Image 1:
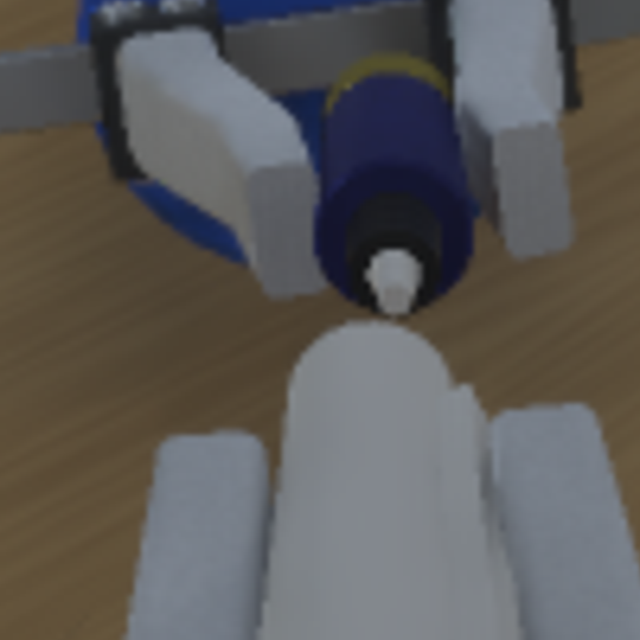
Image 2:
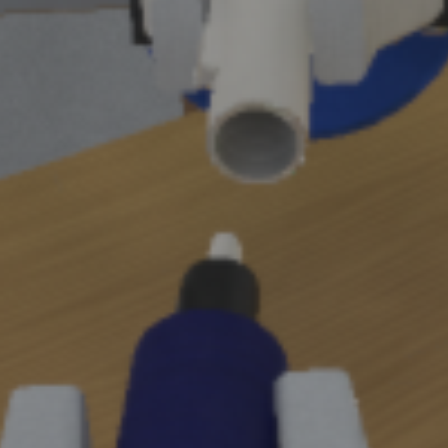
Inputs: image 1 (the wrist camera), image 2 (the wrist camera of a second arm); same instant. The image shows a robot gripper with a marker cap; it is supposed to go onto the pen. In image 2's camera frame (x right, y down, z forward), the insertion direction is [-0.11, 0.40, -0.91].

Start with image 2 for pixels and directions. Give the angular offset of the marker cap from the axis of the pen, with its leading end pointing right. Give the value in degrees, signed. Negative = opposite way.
0

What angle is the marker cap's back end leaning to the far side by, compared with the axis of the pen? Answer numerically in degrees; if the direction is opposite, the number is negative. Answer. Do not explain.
0

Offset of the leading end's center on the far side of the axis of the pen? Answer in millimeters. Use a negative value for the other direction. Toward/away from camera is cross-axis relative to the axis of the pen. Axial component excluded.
0.8
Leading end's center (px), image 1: [371, 397]
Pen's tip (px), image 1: [395, 300]
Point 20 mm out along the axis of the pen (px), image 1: [396, 378]
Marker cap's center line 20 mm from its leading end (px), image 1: [370, 498]
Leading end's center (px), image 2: [256, 144]
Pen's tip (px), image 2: [225, 241]
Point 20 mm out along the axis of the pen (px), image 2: [238, 138]
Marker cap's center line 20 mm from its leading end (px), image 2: [264, 57]
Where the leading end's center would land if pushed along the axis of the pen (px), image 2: [245, 250]
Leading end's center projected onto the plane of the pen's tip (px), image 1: [372, 315]

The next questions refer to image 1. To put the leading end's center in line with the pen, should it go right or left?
Right

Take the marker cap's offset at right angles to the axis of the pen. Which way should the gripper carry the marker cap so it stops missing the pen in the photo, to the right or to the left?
It should carry it to the right.
